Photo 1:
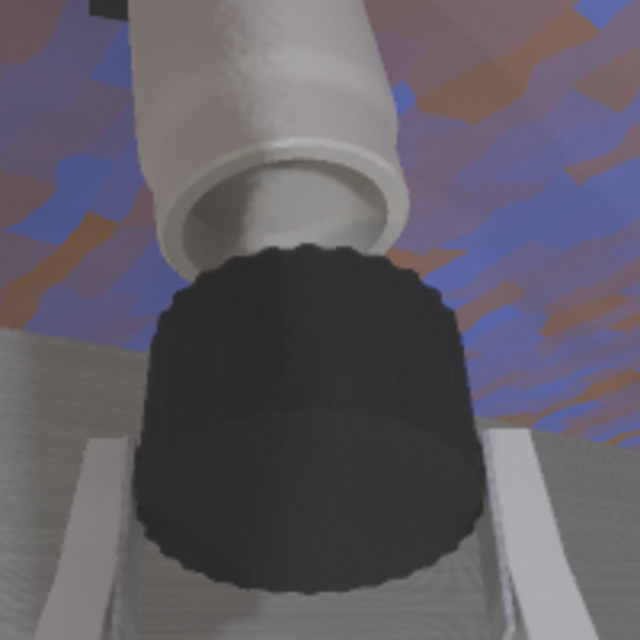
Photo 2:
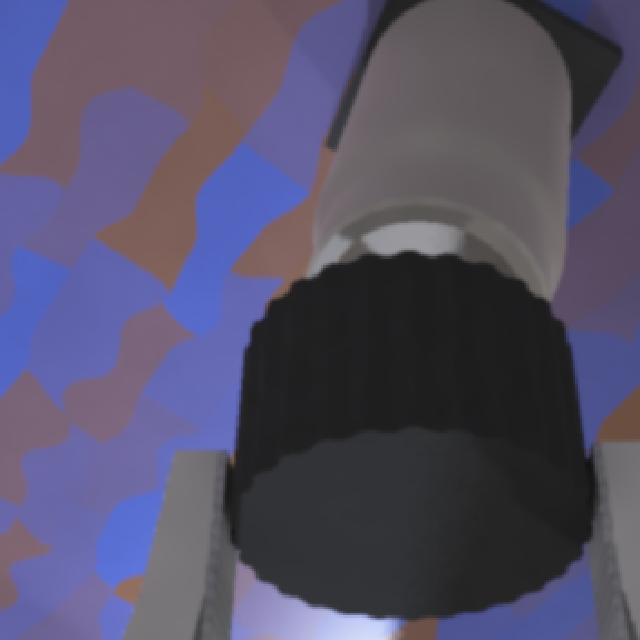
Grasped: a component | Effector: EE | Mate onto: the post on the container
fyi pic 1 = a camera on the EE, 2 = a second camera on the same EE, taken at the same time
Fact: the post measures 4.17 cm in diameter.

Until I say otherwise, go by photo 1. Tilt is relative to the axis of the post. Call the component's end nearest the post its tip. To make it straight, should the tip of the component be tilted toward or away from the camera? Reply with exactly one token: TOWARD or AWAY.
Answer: TOWARD
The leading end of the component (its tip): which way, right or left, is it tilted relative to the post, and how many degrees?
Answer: Right, 7°
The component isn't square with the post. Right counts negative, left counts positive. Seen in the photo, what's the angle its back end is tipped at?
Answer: 7°
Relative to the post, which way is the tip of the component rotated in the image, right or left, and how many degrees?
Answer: Right, 7 degrees
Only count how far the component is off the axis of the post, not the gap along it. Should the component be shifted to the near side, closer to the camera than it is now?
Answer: Yes
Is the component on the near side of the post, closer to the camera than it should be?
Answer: No
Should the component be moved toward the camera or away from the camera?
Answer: toward the camera
